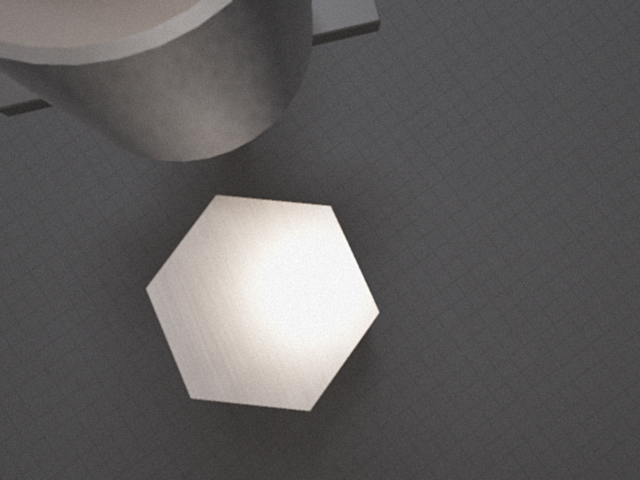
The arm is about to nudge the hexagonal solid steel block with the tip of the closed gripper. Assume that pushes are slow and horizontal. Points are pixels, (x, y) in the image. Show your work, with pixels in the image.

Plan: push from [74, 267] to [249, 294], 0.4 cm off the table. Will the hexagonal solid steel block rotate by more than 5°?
Center of mass: [268, 298]
Looking along the push, its line passes 0.1 cm right of the center of mass.
That leaves almost no lever to turn it.
Answer: No
